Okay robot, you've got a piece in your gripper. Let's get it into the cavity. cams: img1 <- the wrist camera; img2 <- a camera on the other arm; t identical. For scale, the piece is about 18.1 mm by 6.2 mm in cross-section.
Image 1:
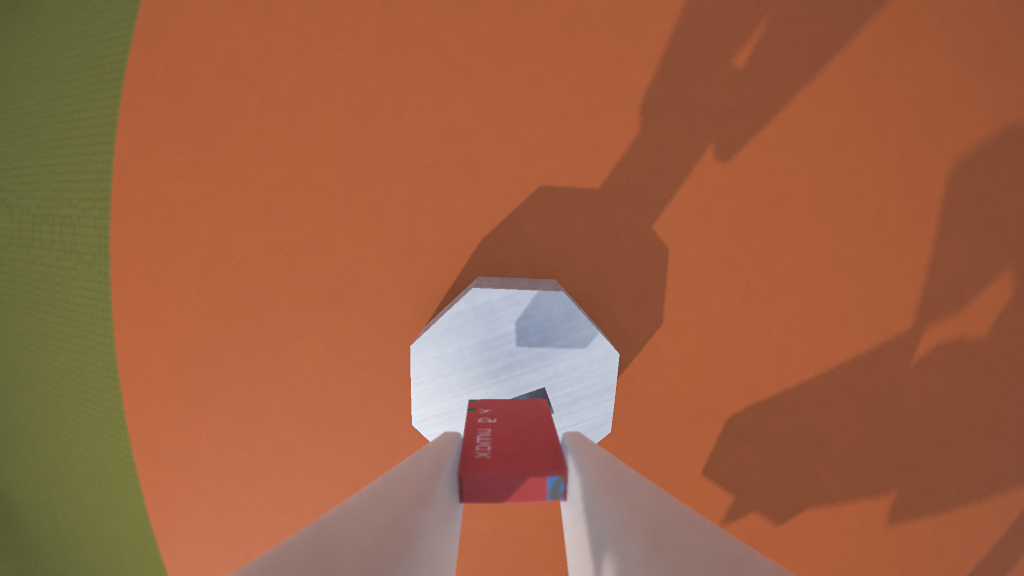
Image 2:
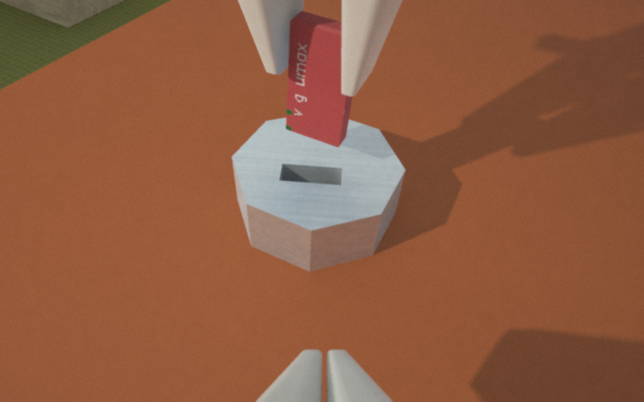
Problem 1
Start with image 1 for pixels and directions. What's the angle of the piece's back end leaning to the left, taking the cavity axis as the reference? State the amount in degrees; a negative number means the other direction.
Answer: -2
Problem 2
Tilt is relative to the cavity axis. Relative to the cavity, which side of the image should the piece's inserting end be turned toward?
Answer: Right
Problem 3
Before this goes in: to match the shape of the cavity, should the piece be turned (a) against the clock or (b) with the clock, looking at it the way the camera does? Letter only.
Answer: a
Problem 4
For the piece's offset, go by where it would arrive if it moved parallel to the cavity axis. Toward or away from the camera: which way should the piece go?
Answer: Away from the camera
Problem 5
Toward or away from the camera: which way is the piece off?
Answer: Toward the camera
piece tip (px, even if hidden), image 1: (507, 410)
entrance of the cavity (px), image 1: (513, 412)
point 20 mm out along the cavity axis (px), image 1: (514, 448)
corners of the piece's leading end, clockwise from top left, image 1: (472, 401), (543, 400), (542, 418), (472, 419)
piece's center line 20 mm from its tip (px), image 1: (510, 446)
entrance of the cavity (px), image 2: (311, 174)
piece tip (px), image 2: (315, 134)
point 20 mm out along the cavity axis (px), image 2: (312, 125)
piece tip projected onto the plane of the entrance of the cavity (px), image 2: (314, 162)
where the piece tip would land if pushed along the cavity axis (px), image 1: (508, 392)
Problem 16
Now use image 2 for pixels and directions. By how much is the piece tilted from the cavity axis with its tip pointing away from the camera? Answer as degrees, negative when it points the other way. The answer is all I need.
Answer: -1
